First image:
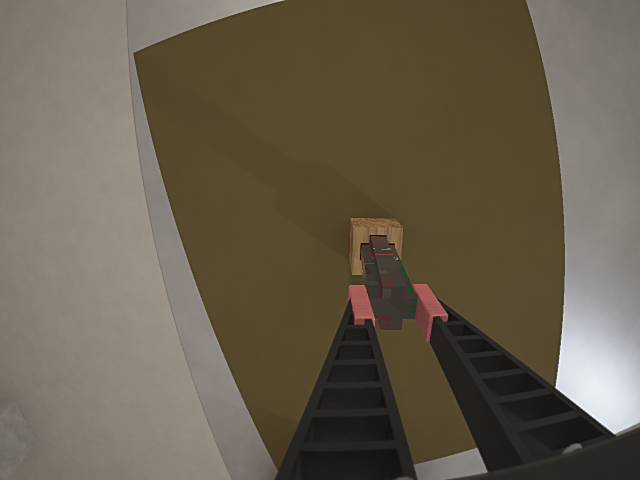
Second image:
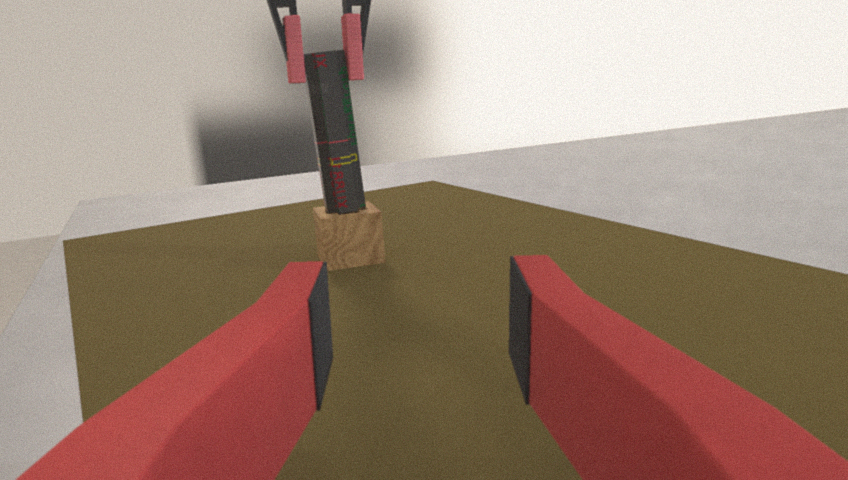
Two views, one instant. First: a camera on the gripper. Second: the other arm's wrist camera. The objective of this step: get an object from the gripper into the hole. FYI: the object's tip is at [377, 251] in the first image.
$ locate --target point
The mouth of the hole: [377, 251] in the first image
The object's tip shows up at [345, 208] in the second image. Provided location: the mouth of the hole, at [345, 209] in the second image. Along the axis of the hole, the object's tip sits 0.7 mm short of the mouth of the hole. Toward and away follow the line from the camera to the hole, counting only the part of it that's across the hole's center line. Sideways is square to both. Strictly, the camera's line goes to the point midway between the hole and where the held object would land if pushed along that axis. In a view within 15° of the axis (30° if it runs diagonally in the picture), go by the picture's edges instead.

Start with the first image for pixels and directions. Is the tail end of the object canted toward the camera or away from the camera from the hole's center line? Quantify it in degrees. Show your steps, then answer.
If it were straight, the object would be seen about 19° from end-on
It's seen about 18° from end-on
Its tail end leans 19 - 18 = 1° toward the camera, so its leading end points away from the camera
=> toward, 1°
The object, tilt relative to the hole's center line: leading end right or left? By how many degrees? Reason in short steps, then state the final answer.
Leading end at [377, 251]
50 mm back along its center line: [385, 283]
If it were straight, that would be at [391, 283]
The difference has a component of 4.8 px left
At about 2.07 px/mm, that's 4.8 / 2.07 = 2.3 mm
Its tail end leans asin(2.3 / 50) = 3° that way, so its leading end points right
=> right, 3°
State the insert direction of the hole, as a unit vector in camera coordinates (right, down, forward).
[0.02, -0.27, 0.96]
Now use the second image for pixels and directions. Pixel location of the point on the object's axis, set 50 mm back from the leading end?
[331, 110]
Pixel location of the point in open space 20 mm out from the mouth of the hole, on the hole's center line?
[342, 171]
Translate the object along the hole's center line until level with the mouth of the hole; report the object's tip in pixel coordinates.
[345, 209]
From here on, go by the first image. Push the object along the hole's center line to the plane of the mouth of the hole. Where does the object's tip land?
[377, 251]
